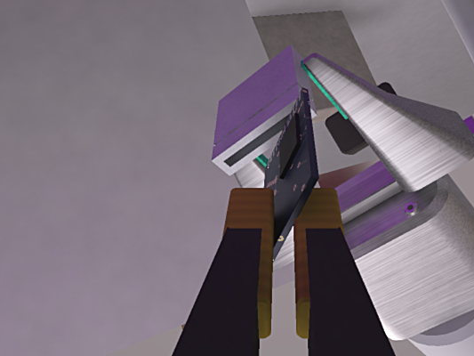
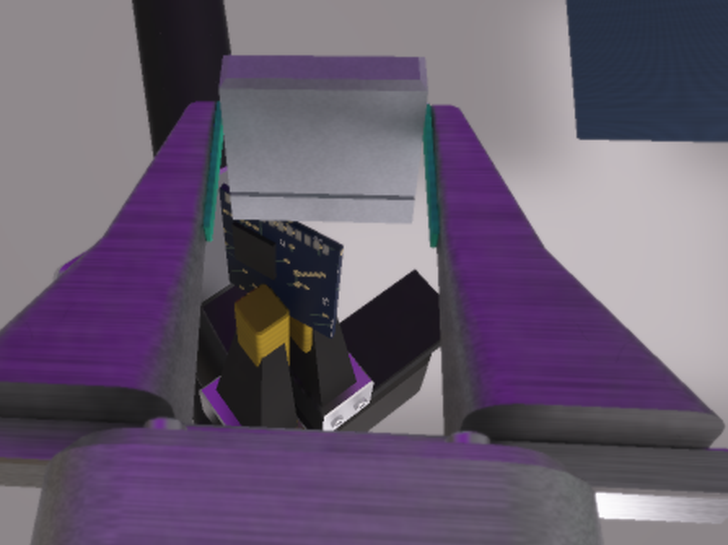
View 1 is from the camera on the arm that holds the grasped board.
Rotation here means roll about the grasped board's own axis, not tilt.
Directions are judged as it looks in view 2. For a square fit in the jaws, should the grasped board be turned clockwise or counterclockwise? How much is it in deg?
Clockwise, 22.3°
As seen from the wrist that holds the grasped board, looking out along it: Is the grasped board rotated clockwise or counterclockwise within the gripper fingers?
Clockwise
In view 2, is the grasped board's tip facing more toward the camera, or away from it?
Toward
